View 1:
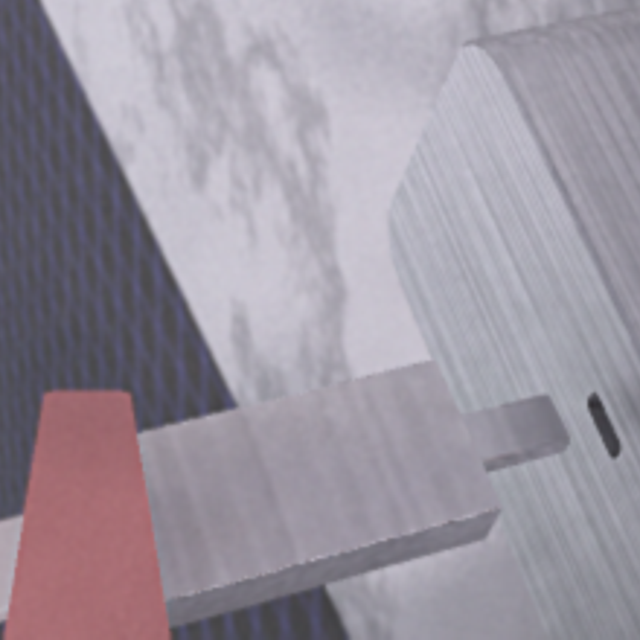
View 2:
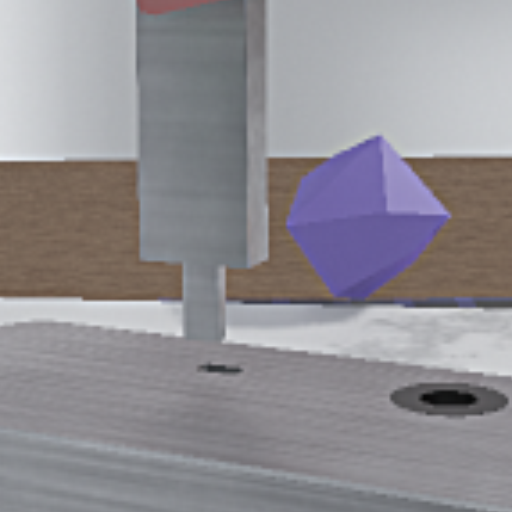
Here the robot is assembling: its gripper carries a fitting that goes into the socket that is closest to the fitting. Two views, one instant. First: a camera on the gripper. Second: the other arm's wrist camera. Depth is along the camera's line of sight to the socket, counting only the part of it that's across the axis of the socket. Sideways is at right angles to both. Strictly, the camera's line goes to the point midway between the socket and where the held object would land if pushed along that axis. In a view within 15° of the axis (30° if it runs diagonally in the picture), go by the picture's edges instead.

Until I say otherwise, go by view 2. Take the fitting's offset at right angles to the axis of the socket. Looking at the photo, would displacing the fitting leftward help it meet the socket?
No
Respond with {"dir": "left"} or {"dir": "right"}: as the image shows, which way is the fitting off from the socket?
{"dir": "left"}
